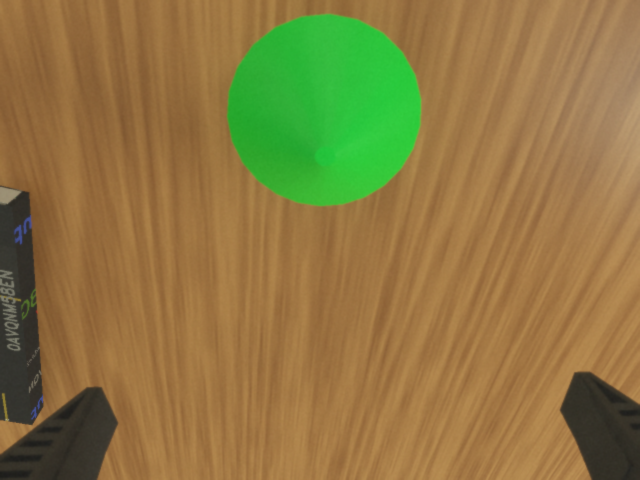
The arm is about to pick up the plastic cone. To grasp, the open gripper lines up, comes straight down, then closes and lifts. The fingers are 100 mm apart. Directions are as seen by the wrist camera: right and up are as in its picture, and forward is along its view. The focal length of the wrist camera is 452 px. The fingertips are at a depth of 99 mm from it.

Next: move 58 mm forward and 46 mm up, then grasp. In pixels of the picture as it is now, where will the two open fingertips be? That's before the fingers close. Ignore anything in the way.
(187, 212) and (474, 201)

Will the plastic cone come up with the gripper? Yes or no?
No
